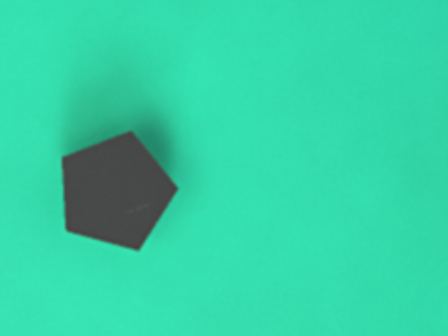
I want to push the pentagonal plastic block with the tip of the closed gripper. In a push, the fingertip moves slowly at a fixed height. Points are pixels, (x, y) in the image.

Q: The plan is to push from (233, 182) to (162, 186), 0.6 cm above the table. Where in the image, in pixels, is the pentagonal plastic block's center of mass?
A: (113, 190)

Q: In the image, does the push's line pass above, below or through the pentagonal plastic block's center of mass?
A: Through it

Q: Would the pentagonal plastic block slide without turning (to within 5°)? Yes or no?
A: Yes
